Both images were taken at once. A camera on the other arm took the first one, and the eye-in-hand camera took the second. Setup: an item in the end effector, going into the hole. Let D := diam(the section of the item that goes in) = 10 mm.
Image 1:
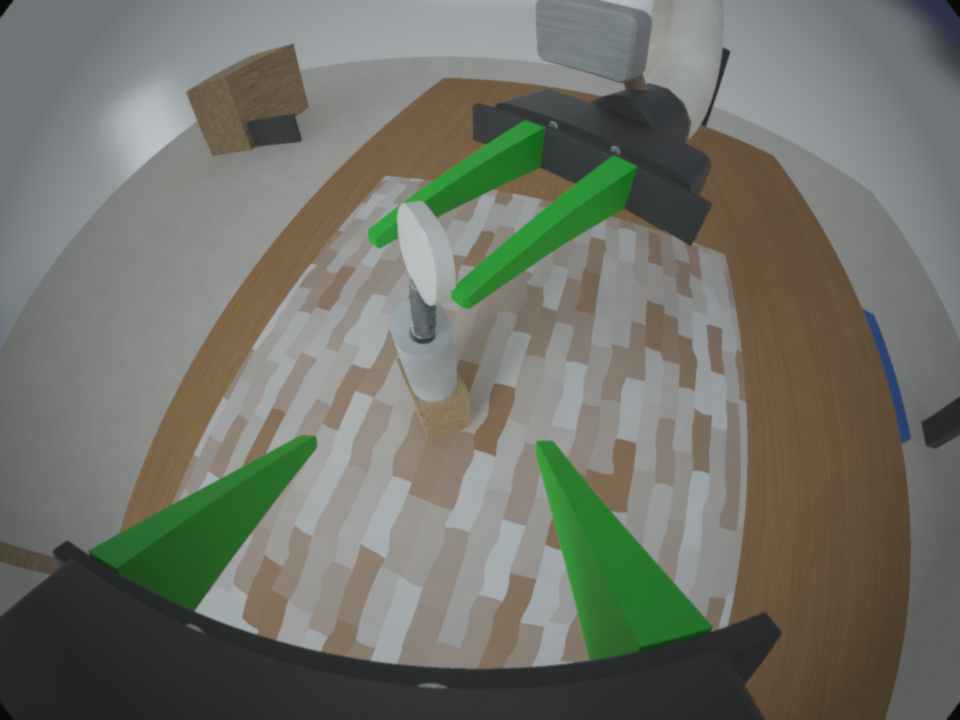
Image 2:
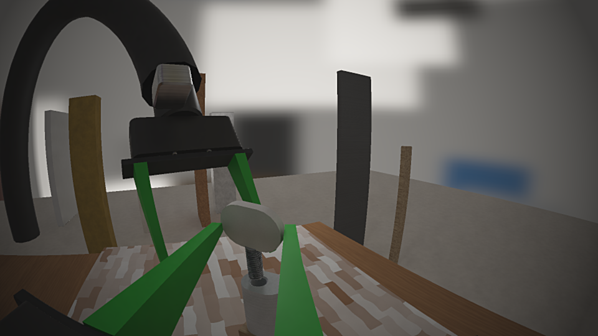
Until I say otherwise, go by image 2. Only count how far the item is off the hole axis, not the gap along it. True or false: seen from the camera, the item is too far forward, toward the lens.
False
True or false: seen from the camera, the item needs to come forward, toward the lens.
True
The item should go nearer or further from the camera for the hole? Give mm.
Nearer, 1.1 mm.
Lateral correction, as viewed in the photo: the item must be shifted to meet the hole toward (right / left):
Right
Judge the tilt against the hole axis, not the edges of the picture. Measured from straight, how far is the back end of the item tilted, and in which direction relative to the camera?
9°, toward the camera
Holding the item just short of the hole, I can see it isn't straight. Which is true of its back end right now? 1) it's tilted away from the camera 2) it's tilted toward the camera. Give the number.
2
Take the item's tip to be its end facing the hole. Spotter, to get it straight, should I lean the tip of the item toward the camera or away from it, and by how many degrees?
Toward the camera, 9°
